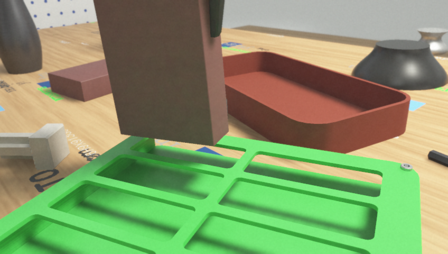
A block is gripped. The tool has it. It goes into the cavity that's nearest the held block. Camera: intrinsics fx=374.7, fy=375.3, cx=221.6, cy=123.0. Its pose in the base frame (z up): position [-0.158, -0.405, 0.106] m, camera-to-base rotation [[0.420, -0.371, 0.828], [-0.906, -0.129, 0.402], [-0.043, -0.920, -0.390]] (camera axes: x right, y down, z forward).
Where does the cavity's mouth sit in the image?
[186, 149]
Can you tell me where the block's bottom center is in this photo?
[173, 132]
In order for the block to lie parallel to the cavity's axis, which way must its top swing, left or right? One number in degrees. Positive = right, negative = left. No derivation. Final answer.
2
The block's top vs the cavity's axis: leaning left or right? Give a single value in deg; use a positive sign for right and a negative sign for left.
-2
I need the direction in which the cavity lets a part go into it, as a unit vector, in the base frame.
[0.00, 0.00, -1.00]
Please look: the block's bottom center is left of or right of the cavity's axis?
left
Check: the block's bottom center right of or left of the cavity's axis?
left
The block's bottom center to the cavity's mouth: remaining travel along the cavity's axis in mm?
8.8 mm
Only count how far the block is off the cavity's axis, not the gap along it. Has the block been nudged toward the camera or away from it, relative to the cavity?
Away from it
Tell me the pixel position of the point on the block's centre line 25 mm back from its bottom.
[166, 87]
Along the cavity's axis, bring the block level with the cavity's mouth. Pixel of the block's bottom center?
[175, 147]
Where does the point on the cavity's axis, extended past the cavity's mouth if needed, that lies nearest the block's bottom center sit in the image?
[185, 134]
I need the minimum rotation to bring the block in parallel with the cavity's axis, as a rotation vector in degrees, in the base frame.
[2, 1, 0]
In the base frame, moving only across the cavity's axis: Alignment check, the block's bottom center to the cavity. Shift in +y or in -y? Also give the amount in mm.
7.1 mm -y
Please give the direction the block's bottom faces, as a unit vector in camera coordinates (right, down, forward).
[0.08, 0.92, 0.38]
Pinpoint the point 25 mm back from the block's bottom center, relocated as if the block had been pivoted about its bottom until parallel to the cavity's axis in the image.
[168, 87]
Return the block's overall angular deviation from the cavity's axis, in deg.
2
